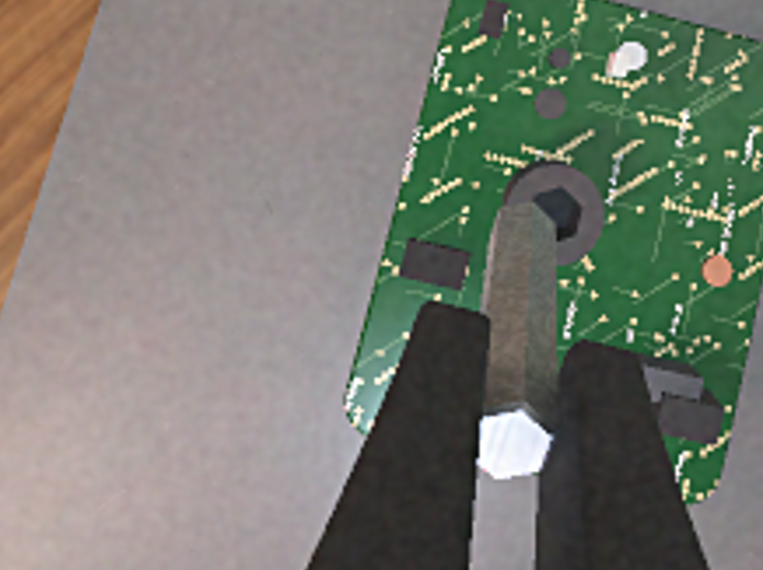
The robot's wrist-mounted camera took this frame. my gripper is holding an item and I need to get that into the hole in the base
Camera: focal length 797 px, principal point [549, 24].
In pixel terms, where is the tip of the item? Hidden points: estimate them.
[522, 227]

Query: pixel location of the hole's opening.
[554, 215]

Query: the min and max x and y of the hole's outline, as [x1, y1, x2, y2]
[527, 187, 582, 243]

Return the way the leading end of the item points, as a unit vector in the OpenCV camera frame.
[0.00, -0.27, 0.96]

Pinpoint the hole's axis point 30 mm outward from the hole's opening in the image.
[581, 250]

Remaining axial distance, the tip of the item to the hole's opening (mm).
Hard to tell when looking along the axis: about 18 to 32 mm. A side view would help.

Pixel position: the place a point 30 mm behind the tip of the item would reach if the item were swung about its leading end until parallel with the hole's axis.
[544, 278]

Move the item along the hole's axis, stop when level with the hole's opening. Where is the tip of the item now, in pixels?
[513, 205]

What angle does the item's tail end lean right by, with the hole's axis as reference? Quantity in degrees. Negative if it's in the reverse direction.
-5

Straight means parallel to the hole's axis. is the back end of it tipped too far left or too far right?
left

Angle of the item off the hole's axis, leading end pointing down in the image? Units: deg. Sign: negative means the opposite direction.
-21

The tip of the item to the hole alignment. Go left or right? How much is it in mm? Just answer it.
Right, 7 mm

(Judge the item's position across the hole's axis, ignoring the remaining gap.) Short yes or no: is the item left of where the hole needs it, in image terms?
Yes

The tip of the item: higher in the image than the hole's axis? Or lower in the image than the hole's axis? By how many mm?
Higher, 2 mm

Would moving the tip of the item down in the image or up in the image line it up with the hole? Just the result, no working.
Down

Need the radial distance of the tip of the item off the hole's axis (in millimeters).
7 mm
